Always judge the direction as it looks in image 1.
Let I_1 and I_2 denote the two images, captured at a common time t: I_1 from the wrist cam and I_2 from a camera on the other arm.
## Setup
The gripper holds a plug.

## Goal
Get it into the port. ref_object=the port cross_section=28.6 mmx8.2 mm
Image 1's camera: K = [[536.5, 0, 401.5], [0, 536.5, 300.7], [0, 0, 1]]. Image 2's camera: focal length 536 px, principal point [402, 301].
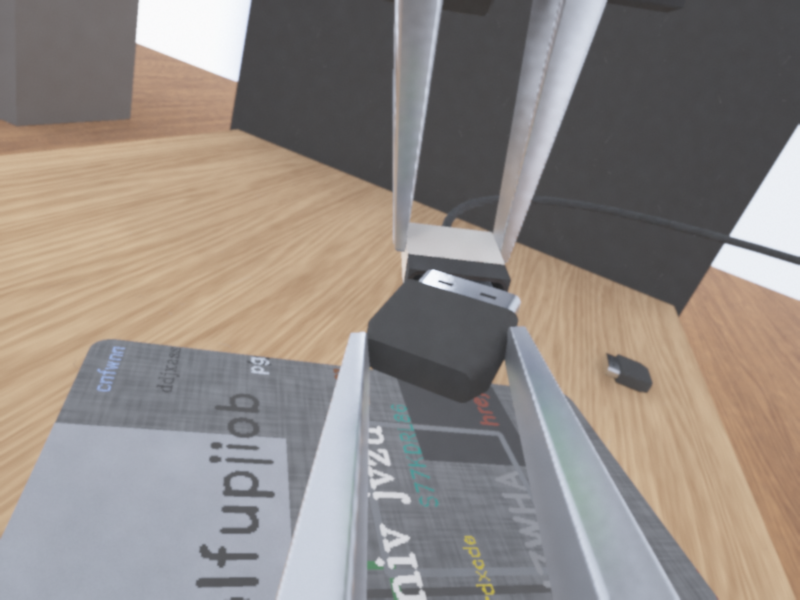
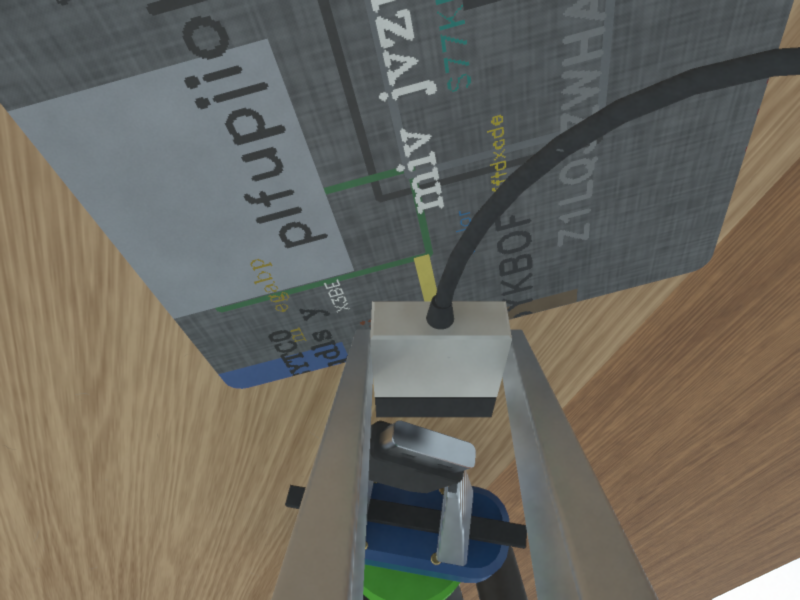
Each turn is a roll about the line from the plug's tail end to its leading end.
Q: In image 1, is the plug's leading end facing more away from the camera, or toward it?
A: away

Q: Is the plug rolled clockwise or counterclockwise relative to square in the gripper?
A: clockwise

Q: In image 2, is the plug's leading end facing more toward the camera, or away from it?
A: toward

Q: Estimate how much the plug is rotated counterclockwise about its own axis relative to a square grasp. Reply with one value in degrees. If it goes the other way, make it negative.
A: -3
